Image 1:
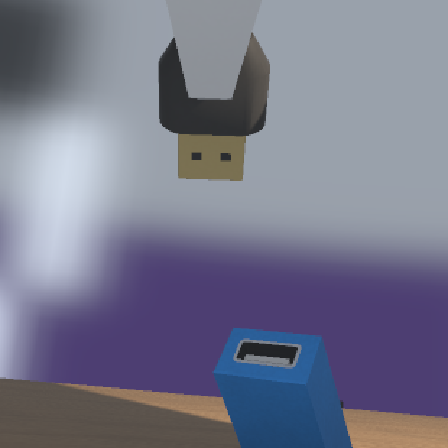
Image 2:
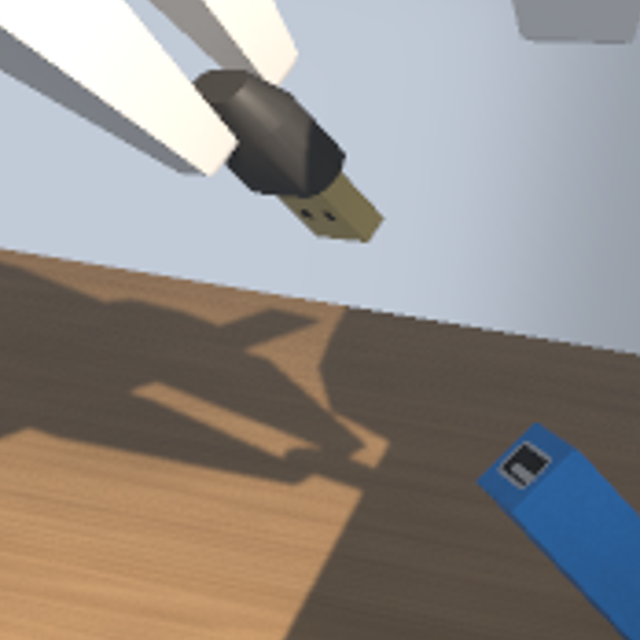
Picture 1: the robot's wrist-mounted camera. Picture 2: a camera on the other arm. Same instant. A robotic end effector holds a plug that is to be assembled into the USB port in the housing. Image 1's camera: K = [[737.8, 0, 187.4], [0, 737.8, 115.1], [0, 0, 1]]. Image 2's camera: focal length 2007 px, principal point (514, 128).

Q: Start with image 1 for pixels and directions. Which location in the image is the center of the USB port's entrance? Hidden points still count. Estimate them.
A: (266, 353)

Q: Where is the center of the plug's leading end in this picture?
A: (210, 172)

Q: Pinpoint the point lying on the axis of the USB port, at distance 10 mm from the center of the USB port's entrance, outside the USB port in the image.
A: (255, 317)

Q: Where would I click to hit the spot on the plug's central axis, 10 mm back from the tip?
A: (212, 130)

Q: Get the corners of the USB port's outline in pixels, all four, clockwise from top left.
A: (243, 341), (298, 347), (292, 365), (235, 359)

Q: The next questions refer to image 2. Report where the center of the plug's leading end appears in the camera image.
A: (350, 228)

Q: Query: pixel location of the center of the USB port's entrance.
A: (524, 464)

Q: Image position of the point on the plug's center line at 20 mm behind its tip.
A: (262, 135)

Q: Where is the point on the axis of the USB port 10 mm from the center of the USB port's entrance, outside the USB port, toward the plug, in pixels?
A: (478, 416)

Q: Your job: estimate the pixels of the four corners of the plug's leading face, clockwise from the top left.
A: (332, 212), (385, 218), (368, 243), (316, 237)

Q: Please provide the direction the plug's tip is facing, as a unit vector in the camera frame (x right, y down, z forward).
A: [0.55, 0.65, 0.53]

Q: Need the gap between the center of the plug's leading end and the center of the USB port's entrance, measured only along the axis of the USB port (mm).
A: 42

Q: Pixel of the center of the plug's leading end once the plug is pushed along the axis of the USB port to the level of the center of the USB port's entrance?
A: (543, 437)

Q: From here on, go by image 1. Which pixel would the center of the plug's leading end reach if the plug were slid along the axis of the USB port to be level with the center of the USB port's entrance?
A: (262, 334)

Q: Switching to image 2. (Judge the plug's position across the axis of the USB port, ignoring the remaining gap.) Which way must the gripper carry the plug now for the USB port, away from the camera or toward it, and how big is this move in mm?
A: Toward the camera, 3 mm.

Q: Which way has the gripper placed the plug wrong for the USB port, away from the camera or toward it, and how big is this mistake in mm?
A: Away from the camera, 3 mm.

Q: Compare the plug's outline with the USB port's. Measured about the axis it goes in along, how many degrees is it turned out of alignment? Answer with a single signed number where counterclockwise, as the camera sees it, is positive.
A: +20 degrees

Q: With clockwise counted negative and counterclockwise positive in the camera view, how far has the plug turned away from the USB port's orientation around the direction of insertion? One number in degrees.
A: +20°

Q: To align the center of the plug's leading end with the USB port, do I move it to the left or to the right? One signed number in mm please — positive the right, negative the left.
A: -5

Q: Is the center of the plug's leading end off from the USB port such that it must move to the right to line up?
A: no

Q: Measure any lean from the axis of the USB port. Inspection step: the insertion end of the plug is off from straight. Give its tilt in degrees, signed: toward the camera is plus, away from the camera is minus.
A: -19°

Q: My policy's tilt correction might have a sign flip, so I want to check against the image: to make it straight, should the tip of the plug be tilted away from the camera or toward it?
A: The tip should be tilted toward the camera.
